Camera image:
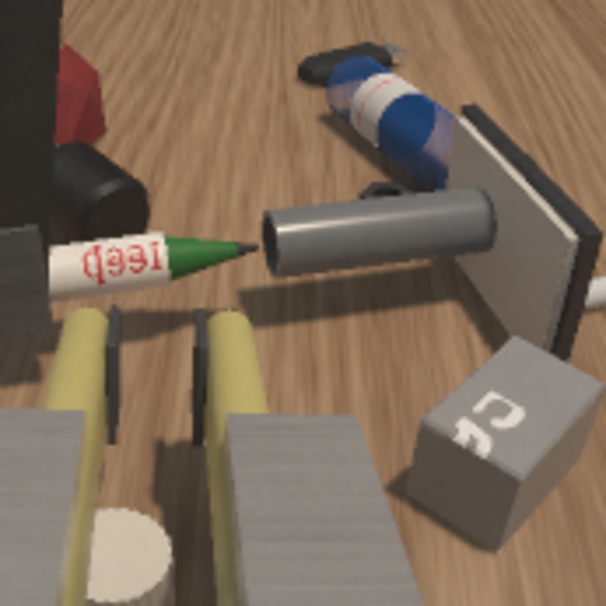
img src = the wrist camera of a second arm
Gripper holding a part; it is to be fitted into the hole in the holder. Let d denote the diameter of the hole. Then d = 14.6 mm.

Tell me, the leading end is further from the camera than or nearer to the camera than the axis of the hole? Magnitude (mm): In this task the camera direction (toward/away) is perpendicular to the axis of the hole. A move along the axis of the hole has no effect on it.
Hard to tell from this view: probably between 8 mm nearer and 9 mm further. I'd look again from closer, or from another side.

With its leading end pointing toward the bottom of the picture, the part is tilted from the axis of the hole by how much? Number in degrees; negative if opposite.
0
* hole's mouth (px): [270, 244]
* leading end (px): [259, 247]
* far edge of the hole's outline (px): [263, 245]
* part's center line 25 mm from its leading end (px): [162, 259]
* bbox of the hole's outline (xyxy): [262, 216, 277, 272]
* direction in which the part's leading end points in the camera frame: [0.98, -0.14, 0.13]

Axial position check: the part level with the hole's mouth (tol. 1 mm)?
no
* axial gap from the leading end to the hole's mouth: 3 mm
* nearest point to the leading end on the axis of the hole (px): [258, 246]
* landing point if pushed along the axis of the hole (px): [270, 245]
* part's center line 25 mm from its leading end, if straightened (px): [162, 259]
